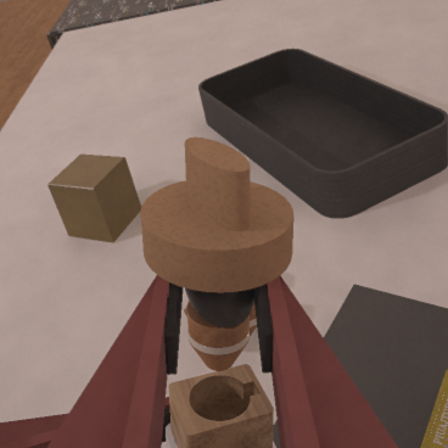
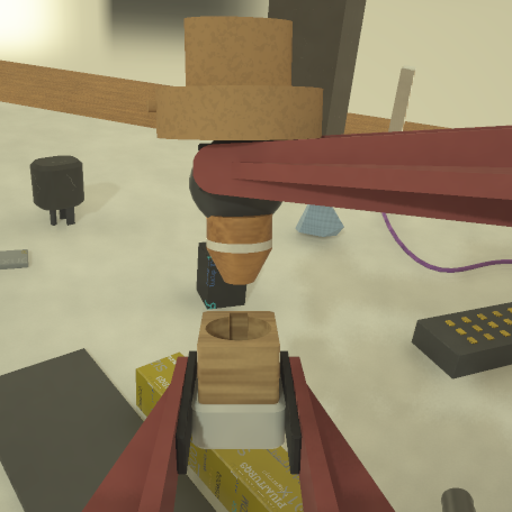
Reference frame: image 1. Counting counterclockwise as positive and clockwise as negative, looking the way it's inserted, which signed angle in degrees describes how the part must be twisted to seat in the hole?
-12°
